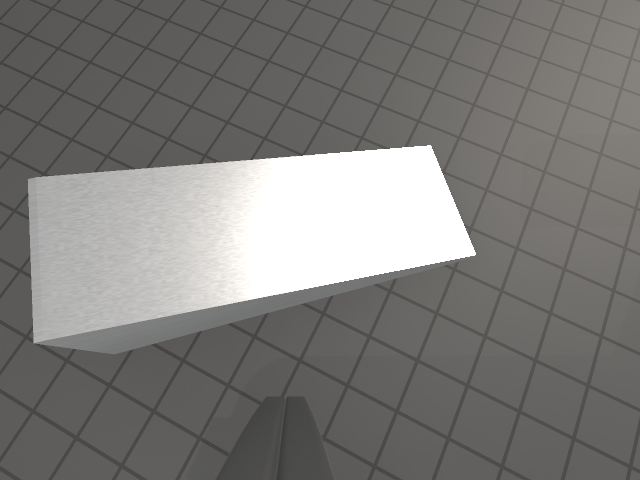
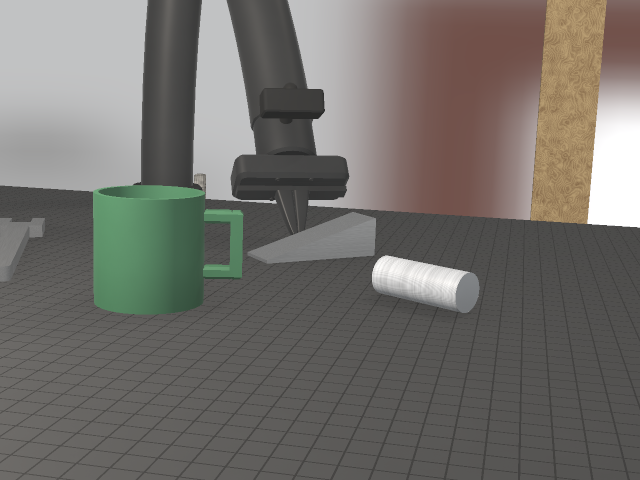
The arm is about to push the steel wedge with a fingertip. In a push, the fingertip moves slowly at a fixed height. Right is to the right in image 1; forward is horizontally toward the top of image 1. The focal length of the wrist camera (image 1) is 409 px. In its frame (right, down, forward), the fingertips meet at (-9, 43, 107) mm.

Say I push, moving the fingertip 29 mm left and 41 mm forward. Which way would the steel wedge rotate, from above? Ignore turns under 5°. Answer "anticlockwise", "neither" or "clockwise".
clockwise
